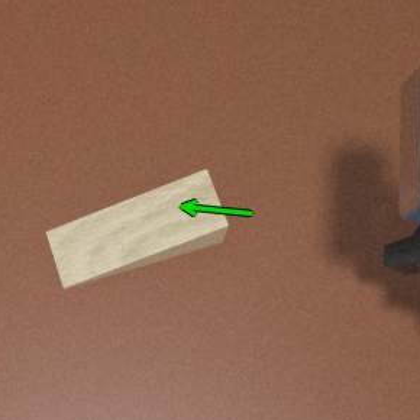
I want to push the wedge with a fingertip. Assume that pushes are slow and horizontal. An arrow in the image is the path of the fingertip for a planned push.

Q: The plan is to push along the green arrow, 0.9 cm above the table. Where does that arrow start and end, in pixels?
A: From (250, 213) to (183, 206)

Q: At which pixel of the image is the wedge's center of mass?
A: (156, 225)

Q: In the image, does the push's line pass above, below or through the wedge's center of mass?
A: Above it

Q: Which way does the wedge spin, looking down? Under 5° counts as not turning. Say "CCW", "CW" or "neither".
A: CCW
